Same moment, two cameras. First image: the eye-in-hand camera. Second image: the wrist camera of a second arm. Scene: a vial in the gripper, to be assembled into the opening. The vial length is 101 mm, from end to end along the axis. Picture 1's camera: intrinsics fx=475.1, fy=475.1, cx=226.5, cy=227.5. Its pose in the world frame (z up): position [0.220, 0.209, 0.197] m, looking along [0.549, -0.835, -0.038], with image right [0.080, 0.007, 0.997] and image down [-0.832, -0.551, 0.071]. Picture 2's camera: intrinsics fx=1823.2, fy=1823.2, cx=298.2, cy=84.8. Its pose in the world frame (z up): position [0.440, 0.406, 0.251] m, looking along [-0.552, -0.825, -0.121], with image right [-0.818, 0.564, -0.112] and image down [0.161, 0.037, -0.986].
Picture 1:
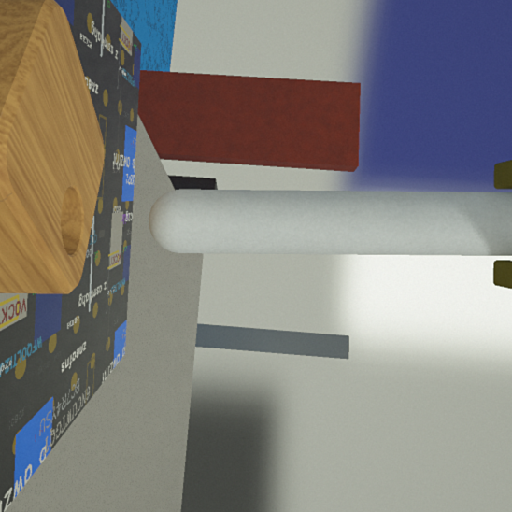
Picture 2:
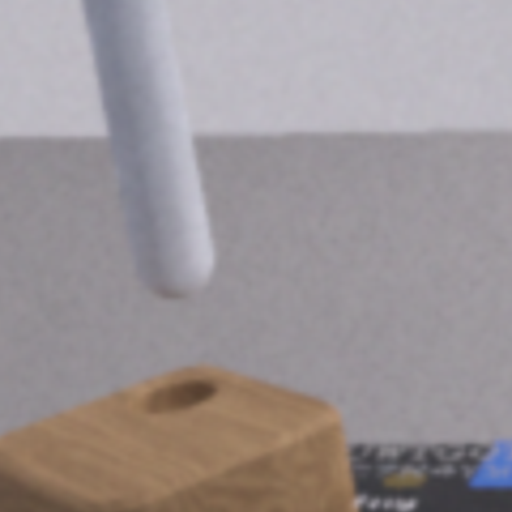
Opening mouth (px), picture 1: (73, 220)
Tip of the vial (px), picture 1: (149, 220)
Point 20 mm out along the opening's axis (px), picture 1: (156, 221)
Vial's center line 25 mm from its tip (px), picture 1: (259, 221)
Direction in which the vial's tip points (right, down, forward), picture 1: [-1.00, -0.01, 0.00]
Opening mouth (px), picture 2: (173, 395)
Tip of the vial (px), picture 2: (180, 296)
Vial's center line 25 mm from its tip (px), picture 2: (155, 165)
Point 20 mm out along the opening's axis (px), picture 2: (154, 293)
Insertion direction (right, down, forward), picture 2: [0.17, 0.97, 0.16]
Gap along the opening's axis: 0.019 m
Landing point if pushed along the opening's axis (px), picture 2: (199, 395)
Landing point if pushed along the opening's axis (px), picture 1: (65, 220)
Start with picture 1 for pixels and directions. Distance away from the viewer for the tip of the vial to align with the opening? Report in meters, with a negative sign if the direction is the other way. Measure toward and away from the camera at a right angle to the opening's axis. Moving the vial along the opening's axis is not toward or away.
0.005
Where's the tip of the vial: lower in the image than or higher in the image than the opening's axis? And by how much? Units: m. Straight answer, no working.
0.000 m
